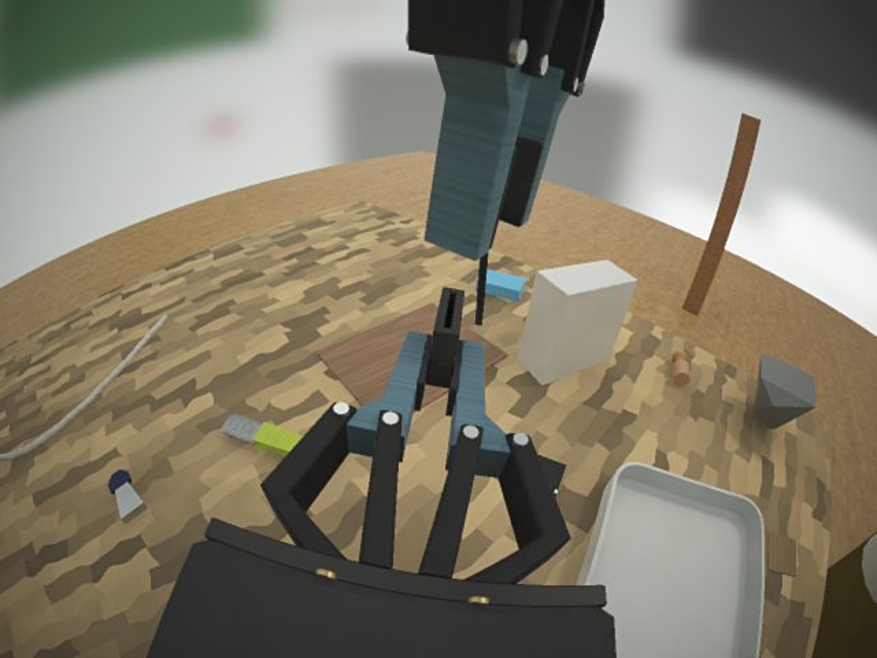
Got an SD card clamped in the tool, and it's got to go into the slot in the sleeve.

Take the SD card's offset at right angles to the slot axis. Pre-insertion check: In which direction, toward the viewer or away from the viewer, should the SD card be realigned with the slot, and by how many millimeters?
Away from the viewer, 16 mm
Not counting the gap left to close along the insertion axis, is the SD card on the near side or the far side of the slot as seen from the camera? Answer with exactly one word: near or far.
near
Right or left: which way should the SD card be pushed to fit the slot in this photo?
It should be pushed to the left.
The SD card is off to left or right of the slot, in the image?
Right
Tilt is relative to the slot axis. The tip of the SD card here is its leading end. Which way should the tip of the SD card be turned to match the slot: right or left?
Left
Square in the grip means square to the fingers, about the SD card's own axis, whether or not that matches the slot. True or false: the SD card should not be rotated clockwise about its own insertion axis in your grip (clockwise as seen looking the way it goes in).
False
